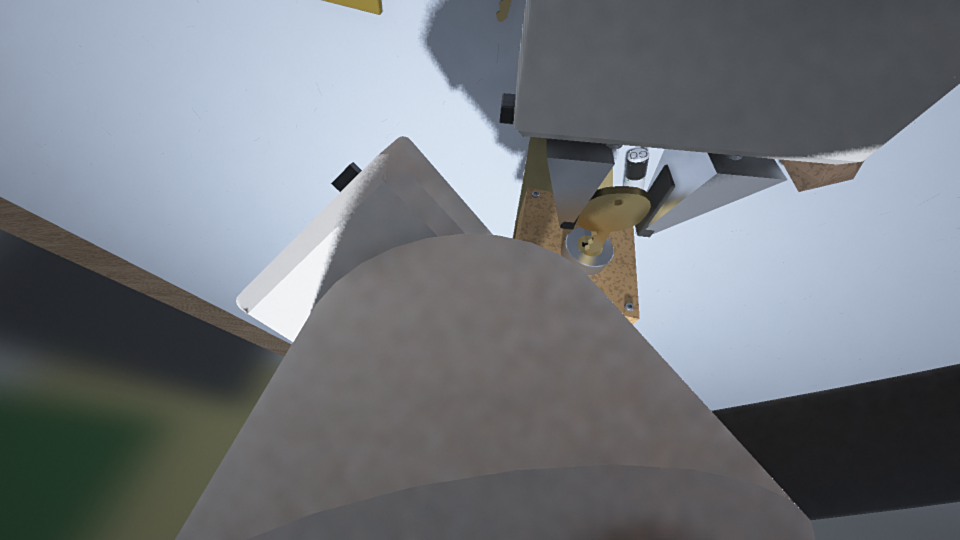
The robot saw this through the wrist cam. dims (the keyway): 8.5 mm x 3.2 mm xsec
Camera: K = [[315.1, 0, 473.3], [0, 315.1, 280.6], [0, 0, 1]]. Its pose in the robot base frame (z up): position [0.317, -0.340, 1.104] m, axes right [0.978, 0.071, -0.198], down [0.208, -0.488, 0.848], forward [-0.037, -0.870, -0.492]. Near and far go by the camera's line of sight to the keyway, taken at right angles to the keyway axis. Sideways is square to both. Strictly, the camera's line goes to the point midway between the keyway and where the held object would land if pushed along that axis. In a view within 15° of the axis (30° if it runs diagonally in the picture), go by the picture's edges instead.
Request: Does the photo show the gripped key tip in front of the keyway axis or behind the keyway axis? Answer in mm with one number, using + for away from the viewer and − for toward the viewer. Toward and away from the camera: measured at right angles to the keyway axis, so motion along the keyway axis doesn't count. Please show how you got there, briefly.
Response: Tip at [590, 250], keyway at [589, 245]
Gap along the axis ≈ 0.8 mm
Pushed straight in, it lands at [589, 251]
Its miss has a component of 5.3 px toward the viewer
Scale that way ≈ 1.45 px/mm
Offset = 5.3 / 1.45 = 3.7 mm
Answer: -3.7
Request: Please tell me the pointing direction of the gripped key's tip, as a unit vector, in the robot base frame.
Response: [0.13, -0.98, -0.14]
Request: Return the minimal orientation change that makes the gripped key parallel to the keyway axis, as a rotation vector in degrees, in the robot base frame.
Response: [-8, 0, -7]
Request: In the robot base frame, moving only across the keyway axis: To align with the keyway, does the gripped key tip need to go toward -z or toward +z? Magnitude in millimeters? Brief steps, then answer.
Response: Move to the right ≈ -1.7 mm, along [0.91, 0.00, 0.42]
Move away from the viewer ≈ 3.7 mm, along [0.42, 0.00, -0.91]
z: -1.7 × 0.42 + 3.7 × -0.91 = -4.1 mm
Answer: 4.1 mm -z
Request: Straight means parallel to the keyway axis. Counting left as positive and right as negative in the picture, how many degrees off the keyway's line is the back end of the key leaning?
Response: 3°
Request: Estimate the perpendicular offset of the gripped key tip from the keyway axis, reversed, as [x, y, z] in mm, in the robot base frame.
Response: [0.0, 0.0, -4.0]
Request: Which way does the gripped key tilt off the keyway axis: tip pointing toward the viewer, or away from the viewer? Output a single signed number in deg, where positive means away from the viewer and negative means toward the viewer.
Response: 10
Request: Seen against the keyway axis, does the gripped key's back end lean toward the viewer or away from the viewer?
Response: toward
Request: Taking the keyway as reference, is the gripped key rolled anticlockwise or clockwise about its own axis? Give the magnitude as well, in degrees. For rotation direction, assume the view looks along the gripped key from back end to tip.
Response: 7° anticlockwise
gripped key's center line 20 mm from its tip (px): [601, 230]
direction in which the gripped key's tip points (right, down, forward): [0.08, 0.39, 0.92]
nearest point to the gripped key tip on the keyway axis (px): [590, 244]
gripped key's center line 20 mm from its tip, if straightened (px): [606, 226]
